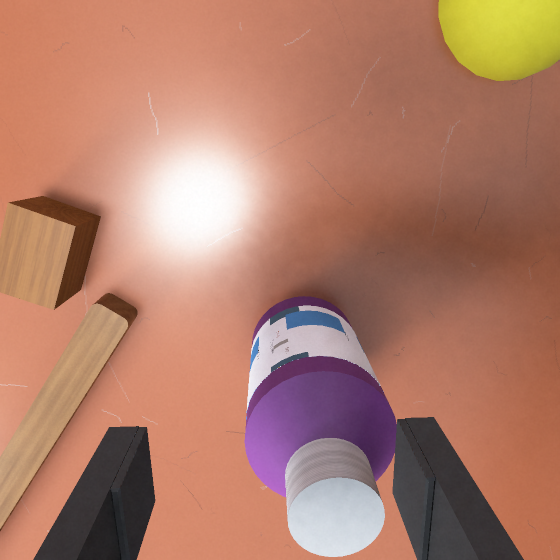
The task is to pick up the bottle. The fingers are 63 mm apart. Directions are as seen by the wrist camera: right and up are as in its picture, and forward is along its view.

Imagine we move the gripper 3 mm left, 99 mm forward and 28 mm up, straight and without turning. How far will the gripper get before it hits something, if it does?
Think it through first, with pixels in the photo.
Path of the gripper's tip: (273, 460) to (270, 318)
Height above the table: 124 mm to 21 mm
After 31 mm, a finger hits the bottle at (367, 424).
Answer: About 31 mm

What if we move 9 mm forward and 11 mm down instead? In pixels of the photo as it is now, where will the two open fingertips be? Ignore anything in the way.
(161, 491) and (385, 483)

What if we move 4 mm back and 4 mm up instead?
(147, 453) and (397, 445)

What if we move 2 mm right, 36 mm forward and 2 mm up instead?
(187, 414) and (371, 408)

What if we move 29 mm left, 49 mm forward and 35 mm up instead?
(112, 313) and (282, 309)

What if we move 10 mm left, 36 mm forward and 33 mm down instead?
(151, 518) and (337, 512)

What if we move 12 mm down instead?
(153, 510) and (395, 501)

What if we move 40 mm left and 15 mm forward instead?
(29, 443) and (245, 436)
